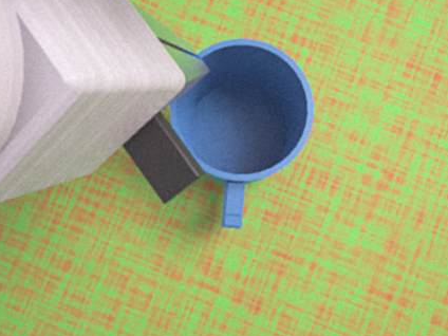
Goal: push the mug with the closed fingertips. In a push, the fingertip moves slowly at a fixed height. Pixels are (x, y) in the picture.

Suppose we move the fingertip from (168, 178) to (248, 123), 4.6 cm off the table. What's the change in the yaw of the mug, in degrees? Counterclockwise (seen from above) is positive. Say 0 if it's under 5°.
0
